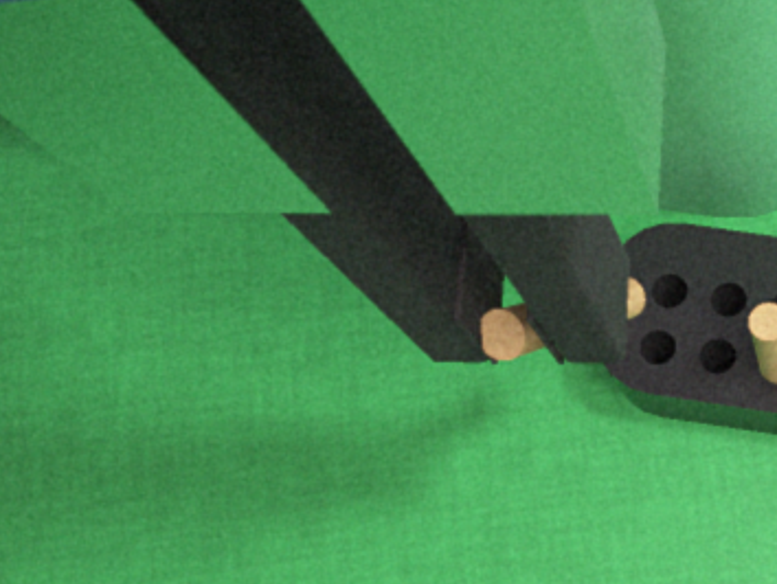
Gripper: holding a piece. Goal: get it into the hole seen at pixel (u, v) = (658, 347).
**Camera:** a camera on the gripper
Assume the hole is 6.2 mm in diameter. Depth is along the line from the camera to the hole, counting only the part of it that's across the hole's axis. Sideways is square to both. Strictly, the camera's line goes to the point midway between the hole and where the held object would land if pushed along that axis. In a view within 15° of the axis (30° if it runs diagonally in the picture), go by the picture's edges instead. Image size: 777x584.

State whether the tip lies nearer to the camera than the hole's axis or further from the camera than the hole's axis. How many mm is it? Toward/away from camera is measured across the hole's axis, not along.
4.6 mm nearer
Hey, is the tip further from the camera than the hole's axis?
No
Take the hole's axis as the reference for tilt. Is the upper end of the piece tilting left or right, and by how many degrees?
Left, 25 degrees
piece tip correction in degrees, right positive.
-25
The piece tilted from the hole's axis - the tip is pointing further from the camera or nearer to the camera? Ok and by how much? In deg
19° further
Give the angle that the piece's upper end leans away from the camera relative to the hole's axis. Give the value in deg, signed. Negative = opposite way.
-19
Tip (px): x=625, y=297
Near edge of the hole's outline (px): x=665, y=363
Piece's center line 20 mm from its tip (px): x=559, y=317
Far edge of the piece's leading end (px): x=613, y=279
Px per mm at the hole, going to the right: 6.0
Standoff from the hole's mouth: 35.8 mm
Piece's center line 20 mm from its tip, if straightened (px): x=597, y=241
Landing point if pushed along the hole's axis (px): x=662, y=373
